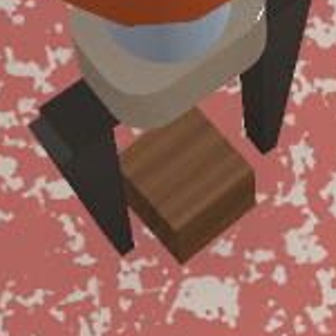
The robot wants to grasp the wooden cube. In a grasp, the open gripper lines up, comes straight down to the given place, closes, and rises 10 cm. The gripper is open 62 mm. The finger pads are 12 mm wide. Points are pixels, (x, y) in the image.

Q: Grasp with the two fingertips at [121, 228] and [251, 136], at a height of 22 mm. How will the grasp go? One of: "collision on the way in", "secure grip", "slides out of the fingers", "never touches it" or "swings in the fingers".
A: secure grip
